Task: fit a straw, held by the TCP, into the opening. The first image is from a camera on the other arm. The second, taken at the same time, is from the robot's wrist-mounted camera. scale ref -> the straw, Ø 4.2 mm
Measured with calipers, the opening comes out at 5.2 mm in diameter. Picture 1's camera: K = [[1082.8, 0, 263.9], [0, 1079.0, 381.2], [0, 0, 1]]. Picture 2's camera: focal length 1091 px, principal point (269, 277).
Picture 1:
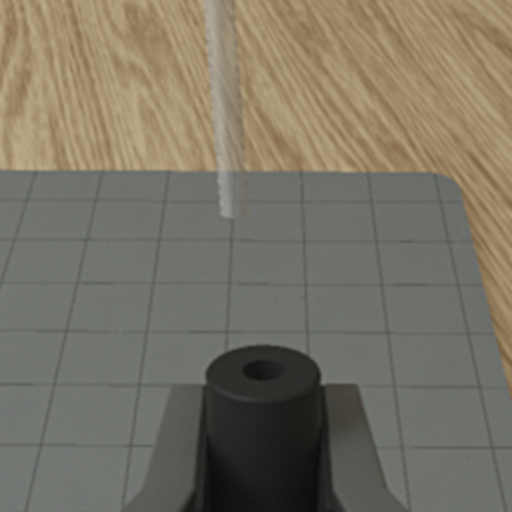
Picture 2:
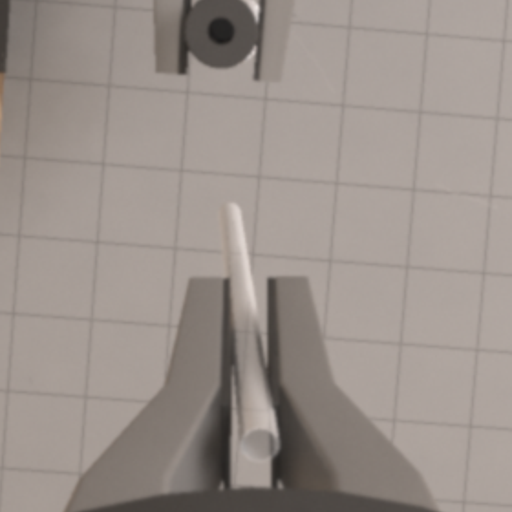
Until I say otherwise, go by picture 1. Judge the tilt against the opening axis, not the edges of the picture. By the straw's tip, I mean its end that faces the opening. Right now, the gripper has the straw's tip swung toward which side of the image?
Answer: Right
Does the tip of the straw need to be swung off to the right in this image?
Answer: No.
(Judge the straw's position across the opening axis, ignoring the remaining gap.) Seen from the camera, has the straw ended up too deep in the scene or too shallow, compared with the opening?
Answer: Too deep
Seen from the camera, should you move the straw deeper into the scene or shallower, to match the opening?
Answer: Shallower
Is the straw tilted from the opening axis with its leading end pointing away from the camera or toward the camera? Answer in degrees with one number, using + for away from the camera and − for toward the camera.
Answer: -4
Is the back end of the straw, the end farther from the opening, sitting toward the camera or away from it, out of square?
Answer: Away from it
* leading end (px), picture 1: (235, 213)
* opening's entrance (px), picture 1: (263, 370)
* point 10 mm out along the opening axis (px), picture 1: (262, 296)
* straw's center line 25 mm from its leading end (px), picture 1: (221, 36)
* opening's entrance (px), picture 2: (221, 31)
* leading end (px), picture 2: (229, 213)
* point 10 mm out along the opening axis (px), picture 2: (219, 32)
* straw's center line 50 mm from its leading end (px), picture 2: (240, 299)
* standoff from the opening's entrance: 7.7 mm
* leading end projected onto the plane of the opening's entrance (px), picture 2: (229, 205)
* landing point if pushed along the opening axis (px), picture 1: (236, 261)
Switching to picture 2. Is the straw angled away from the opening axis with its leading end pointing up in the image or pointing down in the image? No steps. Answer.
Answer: up
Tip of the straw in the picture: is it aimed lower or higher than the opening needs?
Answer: higher
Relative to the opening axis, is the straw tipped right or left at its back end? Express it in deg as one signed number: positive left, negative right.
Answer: -3
